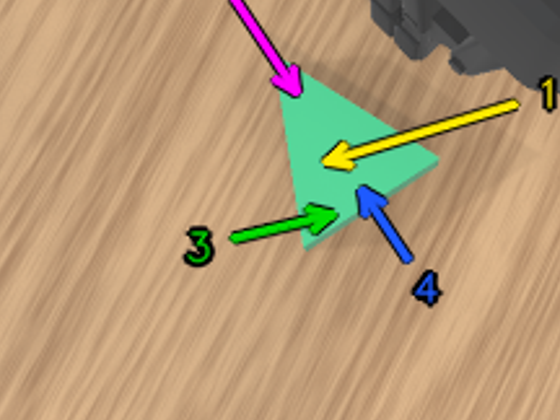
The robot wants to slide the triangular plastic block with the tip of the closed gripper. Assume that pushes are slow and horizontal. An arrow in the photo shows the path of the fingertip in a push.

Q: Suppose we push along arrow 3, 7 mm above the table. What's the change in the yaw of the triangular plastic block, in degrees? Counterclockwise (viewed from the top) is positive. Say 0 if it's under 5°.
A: 31
